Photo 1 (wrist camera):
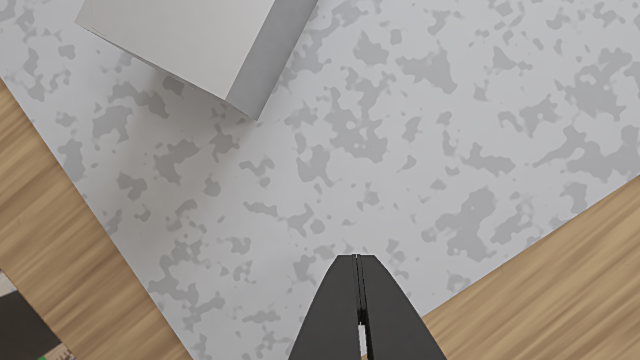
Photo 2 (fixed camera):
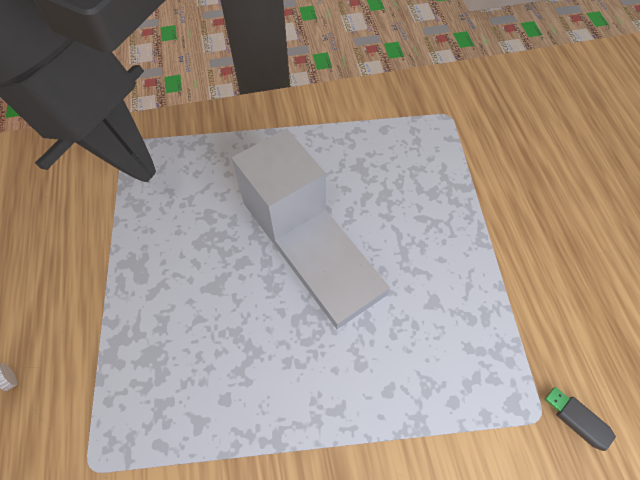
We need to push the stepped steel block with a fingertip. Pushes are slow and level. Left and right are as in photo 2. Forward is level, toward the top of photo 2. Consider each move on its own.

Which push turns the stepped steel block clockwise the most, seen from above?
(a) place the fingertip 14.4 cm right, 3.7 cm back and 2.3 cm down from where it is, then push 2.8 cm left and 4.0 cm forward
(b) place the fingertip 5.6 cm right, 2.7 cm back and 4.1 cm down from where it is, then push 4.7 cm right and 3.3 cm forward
(b)
